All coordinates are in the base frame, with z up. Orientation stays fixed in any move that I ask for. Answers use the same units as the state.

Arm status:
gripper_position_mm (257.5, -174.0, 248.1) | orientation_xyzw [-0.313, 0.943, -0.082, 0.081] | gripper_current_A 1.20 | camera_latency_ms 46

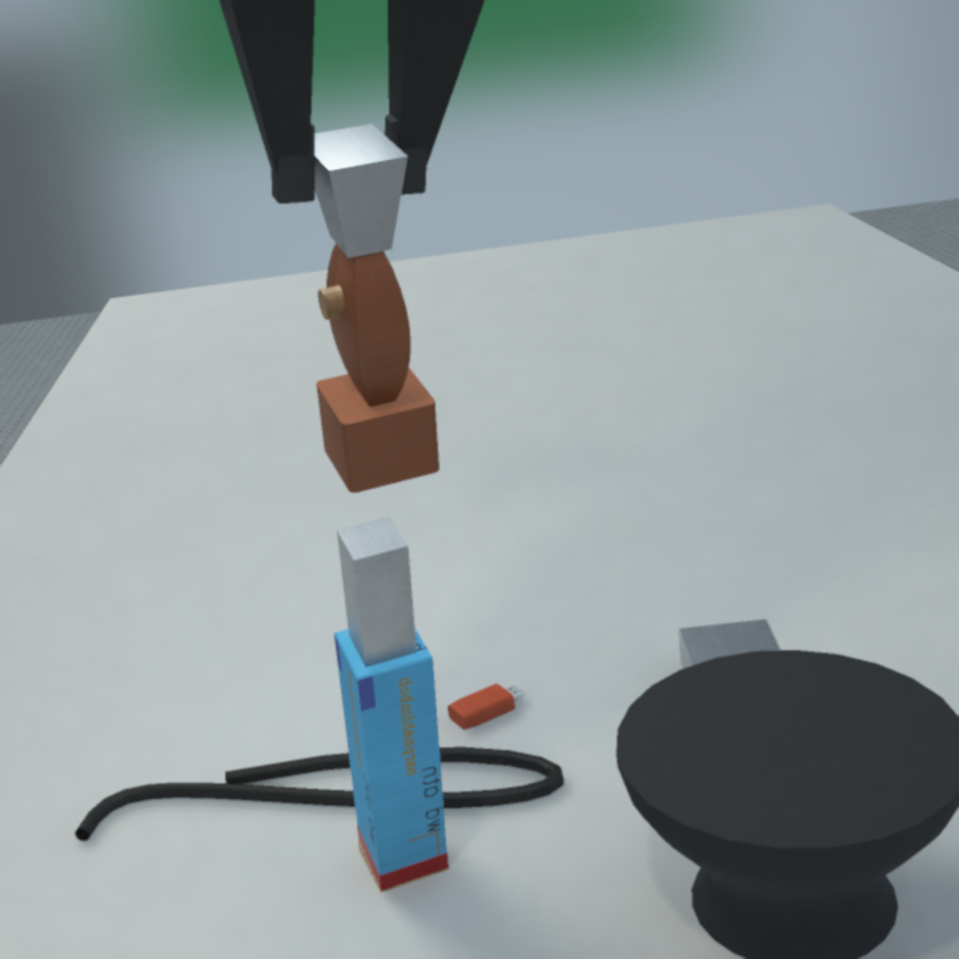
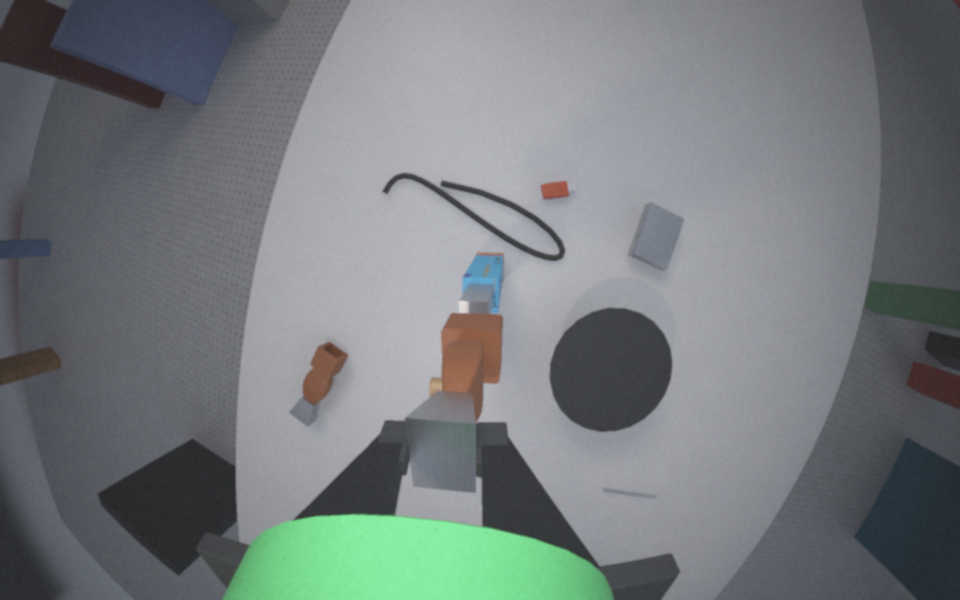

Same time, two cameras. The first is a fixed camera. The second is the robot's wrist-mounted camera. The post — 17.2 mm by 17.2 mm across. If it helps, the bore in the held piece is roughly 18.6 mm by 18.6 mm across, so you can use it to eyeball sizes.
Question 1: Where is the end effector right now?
(257.5, -174.0, 248.1)
